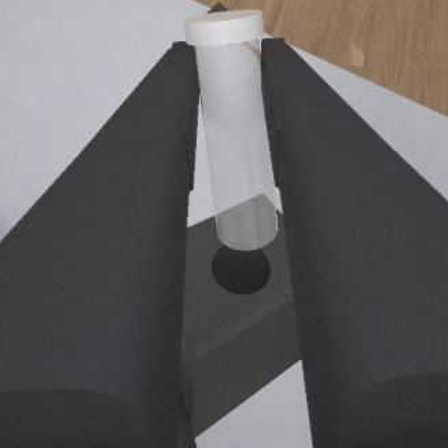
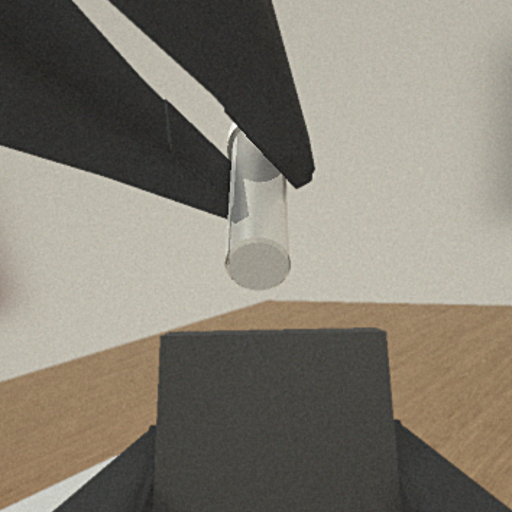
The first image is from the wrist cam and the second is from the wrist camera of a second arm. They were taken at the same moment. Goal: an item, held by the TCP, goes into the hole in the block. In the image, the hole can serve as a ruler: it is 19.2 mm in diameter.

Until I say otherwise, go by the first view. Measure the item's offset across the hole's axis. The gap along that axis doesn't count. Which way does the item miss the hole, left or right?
right
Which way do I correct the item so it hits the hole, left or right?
left
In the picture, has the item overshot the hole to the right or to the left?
It has overshot to the right.
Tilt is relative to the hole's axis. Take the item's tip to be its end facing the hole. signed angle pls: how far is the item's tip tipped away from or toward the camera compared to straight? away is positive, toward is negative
-15°
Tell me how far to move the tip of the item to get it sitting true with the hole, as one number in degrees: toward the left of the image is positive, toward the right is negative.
12°
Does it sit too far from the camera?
No.
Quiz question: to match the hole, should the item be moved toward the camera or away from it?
Away from it
